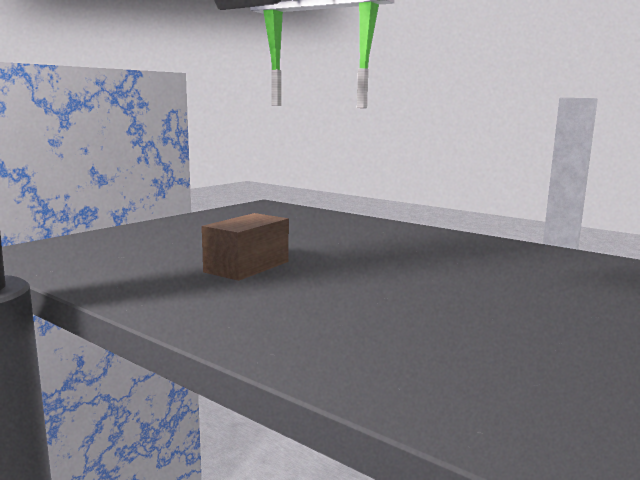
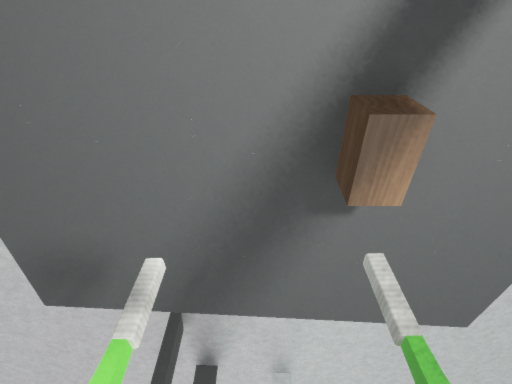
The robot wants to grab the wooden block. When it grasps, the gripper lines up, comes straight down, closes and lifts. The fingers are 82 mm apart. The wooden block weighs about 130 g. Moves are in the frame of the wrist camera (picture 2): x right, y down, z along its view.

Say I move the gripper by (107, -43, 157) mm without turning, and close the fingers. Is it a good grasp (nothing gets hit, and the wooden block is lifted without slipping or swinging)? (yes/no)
yes
